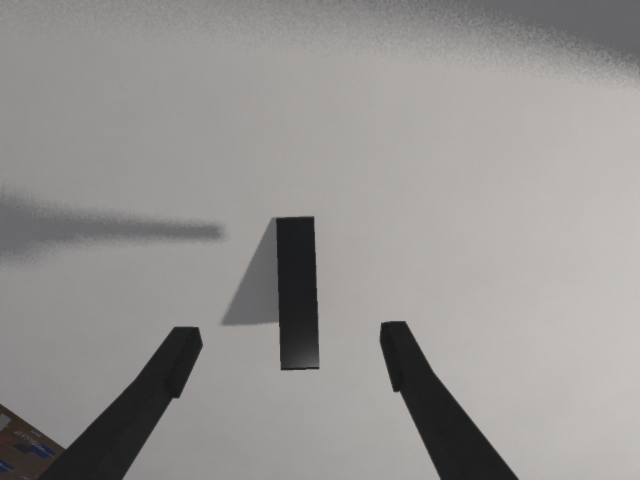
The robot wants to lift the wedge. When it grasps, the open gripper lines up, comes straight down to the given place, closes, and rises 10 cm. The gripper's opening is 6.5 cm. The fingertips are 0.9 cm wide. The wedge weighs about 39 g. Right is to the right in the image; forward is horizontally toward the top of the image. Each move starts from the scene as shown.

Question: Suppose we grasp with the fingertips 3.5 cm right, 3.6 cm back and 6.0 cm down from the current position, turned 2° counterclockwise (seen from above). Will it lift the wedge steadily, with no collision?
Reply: No.

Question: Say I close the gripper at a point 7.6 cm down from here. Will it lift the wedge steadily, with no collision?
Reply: Yes

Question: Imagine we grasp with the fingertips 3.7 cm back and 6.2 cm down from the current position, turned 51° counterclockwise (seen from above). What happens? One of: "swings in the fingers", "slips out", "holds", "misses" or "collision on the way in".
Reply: slips out

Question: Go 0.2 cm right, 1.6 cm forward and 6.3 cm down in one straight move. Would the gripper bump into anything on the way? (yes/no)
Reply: no

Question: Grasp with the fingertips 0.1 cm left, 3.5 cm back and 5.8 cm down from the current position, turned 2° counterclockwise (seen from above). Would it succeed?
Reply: Yes

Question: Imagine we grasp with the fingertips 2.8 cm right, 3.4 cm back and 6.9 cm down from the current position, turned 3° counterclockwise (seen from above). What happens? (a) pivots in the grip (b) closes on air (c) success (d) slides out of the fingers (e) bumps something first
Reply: e

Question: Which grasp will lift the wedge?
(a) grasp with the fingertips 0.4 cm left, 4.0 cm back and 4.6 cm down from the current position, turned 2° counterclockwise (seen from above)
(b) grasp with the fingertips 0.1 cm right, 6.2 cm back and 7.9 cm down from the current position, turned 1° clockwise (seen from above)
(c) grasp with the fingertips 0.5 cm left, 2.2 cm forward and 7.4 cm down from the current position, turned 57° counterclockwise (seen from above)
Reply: (b)

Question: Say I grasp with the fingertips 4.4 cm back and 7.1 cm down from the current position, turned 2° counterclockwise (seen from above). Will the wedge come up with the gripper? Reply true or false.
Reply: true

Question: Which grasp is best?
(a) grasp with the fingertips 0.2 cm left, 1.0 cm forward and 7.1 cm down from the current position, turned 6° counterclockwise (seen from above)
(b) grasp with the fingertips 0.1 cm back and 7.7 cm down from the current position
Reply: (b)

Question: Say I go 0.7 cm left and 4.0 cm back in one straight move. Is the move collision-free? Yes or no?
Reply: Yes
